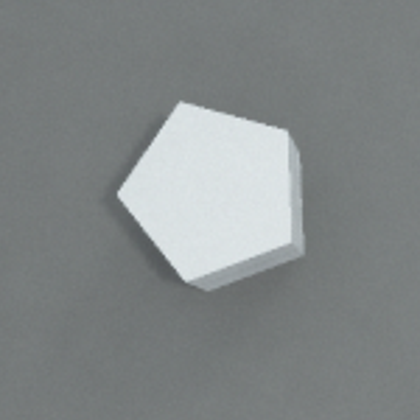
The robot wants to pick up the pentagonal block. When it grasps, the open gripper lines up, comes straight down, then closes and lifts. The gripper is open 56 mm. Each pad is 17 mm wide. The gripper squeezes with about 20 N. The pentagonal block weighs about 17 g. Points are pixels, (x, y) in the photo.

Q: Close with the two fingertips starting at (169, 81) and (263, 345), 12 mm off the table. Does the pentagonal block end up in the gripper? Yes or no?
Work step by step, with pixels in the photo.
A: Way in: clear.
The fingers overlap it by 12 mm from their tips.
Width at the pads: 32 mm
Once gripped, the pads press on it head-on.
Weight: about 17 g
Center of mass: (222, 199), 2 mm horizontally from the middle of where it's gripped
The pads can hold that.
Answer: Yes
